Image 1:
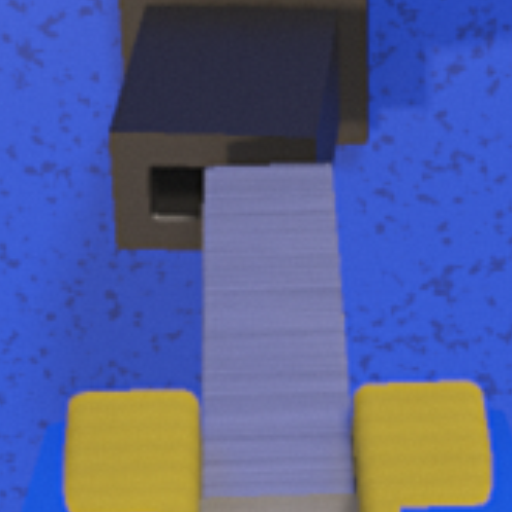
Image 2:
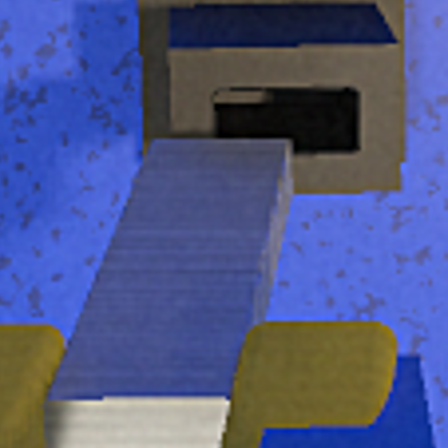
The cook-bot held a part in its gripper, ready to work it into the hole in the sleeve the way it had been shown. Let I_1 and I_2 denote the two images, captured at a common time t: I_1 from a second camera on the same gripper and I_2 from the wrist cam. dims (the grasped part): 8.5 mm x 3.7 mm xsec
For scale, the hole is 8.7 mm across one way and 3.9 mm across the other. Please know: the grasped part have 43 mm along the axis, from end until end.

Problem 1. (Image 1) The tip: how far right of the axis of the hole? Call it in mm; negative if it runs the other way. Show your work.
Tip at (269, 191), hole at (214, 194)
Gap along the axis ≈ 3.2 mm
Pushed straight in, it lands at (273, 167)
Its miss has a component of 52.6 px right
Scale that way ≈ 14.79 px/mm
Offset = 52.6 / 14.79 = 3.6 mm
So: 3.6
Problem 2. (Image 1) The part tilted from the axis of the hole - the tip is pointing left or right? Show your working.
Tip at (269, 191)
30 mm back along its center line: (275, 411)
If it were straight, that would be at (218, 449)
The difference has a component of 47.9 px right
At about 17.26 px/mm, that's 47.9 / 17.26 = 2.8 mm
Its back end leans asin(2.8 / 30) = 5° that way, so its tip points left
So: Left
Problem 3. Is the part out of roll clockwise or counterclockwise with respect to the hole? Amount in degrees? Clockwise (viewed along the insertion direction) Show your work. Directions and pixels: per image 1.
Across its tip, its midline runs from (205, 192) to (332, 189)
Matched to the hole, that would run from (205, 192) to (332, 189)
So it's rolled about 0°
So: 0°
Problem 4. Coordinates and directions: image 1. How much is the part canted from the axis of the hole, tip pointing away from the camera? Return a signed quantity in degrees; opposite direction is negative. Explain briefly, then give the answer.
If it were straight, the part would be seen about 31° from end-on
It's seen about 25° from end-on
Its back end leans 31 - 25 = 6° closer to the camera, so its tip points farther from the camera
So: 6
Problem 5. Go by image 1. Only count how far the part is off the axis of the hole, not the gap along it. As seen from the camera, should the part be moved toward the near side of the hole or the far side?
far
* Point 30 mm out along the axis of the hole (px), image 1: (157, 446)
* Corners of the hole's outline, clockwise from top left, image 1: (149, 167), (277, 170), (278, 220), (152, 217)
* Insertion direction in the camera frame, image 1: [0.07, -0.57, 0.82]
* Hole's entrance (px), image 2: (286, 121)
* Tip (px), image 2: (221, 169)
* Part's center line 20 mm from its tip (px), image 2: (188, 276)
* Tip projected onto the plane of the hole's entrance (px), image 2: (220, 158)
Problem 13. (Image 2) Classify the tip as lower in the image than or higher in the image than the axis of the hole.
Lower
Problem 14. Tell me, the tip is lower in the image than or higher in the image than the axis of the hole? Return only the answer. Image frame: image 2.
Lower
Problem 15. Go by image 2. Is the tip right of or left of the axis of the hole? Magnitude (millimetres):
4.1 mm left
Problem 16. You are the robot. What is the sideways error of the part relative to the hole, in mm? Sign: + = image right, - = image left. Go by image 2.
-4.1 mm
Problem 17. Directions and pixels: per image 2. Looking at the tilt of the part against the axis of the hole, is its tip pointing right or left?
Right
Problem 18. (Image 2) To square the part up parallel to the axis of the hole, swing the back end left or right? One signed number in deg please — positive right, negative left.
7
